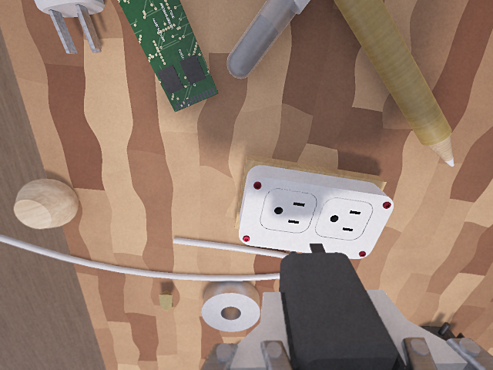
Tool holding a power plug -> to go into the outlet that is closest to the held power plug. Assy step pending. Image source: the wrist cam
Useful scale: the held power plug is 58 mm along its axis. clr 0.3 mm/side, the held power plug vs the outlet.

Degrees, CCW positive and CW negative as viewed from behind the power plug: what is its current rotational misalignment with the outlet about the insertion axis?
11°
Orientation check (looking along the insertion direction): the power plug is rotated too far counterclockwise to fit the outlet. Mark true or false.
True
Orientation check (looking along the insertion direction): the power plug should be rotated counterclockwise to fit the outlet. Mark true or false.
False
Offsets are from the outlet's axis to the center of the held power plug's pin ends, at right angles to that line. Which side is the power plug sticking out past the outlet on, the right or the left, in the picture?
right
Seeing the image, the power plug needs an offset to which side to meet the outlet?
The left
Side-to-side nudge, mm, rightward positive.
-2 mm
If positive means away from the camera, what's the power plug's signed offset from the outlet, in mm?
+9 mm
